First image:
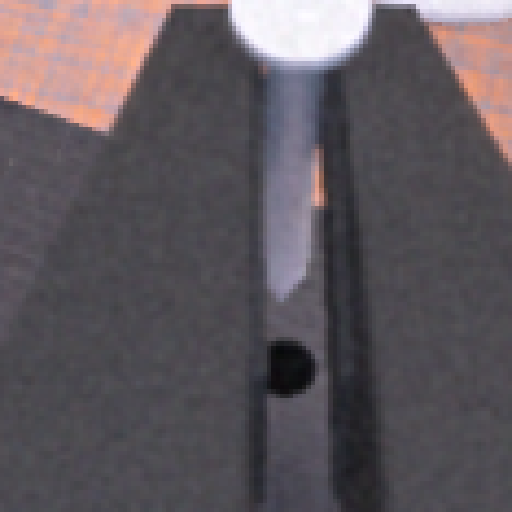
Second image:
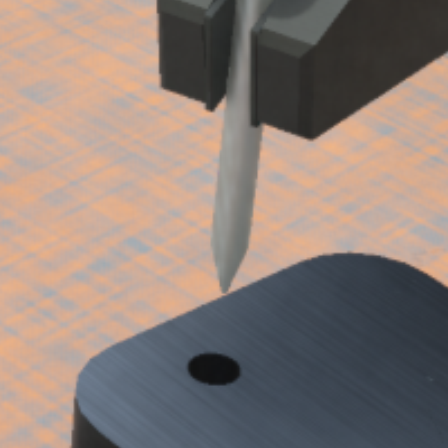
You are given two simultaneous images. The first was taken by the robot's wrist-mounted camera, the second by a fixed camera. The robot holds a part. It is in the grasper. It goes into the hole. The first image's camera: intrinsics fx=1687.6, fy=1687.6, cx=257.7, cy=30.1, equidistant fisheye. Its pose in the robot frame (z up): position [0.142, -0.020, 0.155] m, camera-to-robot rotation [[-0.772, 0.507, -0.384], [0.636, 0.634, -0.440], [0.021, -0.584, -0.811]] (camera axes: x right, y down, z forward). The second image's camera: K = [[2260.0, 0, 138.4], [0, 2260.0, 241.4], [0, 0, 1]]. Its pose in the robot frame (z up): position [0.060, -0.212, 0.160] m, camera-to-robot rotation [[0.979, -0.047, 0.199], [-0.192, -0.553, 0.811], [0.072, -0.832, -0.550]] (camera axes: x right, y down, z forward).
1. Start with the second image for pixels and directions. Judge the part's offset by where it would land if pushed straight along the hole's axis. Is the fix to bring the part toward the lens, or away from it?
Away from the lens, 1.3 mm.

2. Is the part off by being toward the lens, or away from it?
Toward the lens, 1.3 mm.

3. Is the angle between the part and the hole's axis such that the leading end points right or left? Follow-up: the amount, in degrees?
0°
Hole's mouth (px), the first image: (284, 368)
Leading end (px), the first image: (279, 297)
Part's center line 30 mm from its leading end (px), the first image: (297, 48)
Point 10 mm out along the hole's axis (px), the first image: (289, 308)
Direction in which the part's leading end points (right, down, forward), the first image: [-0.02, 0.58, 0.81]
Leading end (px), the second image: (224, 292)
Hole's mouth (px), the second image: (214, 369)
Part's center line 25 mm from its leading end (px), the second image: (253, 34)
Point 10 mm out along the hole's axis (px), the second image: (224, 275)
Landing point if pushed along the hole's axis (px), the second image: (214, 378)
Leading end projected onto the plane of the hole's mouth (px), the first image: (275, 353)
